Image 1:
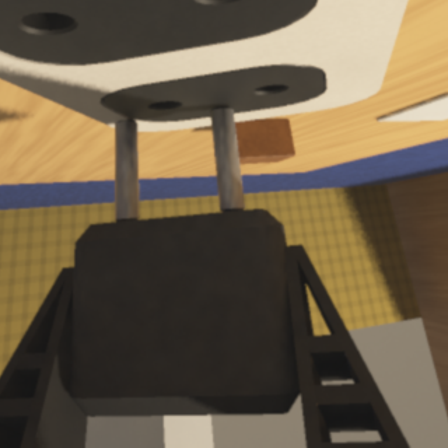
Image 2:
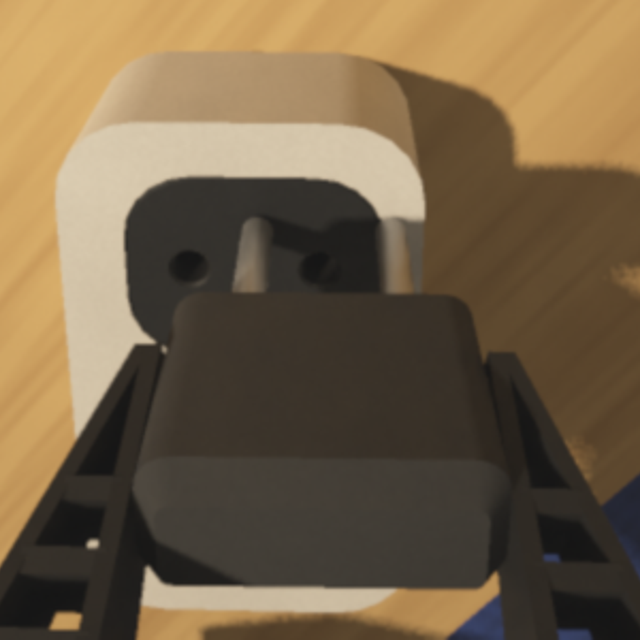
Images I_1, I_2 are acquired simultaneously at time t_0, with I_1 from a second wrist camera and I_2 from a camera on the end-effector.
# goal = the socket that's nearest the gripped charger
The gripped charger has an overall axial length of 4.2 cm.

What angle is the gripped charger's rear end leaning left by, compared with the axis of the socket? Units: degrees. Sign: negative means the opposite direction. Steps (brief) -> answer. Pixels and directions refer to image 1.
Leading end at [172, 115]
30 mm back along its center line: [184, 308]
If it were straight, that would be at [186, 308]
The difference has a component of 2.1 px left
At about 6.25 px/mm, that's 2.1 / 6.25 = 0.3 mm
Its rear end leans asin(0.3 / 30) = 1° that way, so its leading end points right
Answer: 1

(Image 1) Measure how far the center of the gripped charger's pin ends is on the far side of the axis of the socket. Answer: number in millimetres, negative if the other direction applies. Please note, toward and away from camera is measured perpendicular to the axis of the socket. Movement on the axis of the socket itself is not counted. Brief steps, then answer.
Image 1: leading end at [172, 115], socket at [216, 97]
Image 2: leading end at [324, 228], socket at [254, 269]
Let g be the gap along the axis, d the offset away from image 1's camera, and s the offset to the right in image 1
s ≈ -8.3 mm
In image 1 it looks 2.3 mm out along the axis: 0.97 g + 0.23 d + 0.01 s = 2.3
In image 2 it looks -6.3 mm out along the axis: 0.65 g - 0.75 d - 0.07 s = -6.3
Solving: g = 0.2 mm, d = 9.4 mm
Answer: 9.4

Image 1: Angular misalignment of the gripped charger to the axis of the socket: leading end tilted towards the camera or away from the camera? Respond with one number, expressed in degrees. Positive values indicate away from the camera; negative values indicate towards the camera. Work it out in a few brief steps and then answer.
If it were straight, the gripped charger would be seen about 78° from end-on
It's seen about 78° from end-on
Its rear end leans 78 - 78 = 0°
Answer: 0

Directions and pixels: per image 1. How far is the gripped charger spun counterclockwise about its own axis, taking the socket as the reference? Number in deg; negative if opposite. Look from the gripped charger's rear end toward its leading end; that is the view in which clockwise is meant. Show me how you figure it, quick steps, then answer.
Across its leading end, its midline runs from [116, 122] to [232, 107]
Matched to the socket, that would run from [116, 122] to [232, 107]
So it's rolled about 0°
Answer: 0

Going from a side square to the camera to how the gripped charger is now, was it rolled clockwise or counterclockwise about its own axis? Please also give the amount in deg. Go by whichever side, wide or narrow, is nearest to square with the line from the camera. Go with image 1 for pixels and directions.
counterclockwise, 16°
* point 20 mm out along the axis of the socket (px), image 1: [231, 228]
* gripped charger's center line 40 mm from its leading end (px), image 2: [321, 529]
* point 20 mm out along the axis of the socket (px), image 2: [237, 391]
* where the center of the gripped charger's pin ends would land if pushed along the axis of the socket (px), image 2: [324, 227]
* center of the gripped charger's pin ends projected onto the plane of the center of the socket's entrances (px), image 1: [172, 113]

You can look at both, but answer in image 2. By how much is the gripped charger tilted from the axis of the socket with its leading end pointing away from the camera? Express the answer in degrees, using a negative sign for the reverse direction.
-1
